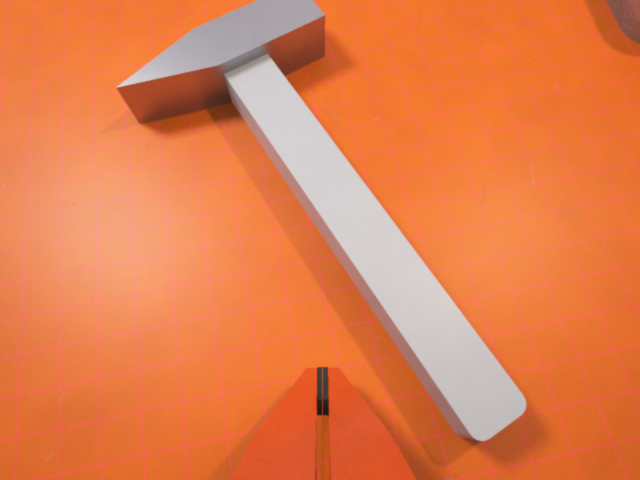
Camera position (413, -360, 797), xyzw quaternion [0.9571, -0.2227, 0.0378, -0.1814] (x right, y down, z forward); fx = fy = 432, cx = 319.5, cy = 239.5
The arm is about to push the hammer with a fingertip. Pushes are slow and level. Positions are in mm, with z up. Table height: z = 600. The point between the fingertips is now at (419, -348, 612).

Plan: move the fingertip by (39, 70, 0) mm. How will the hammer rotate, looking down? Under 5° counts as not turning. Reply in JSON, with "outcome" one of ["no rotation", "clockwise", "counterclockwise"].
{"outcome": "counterclockwise"}
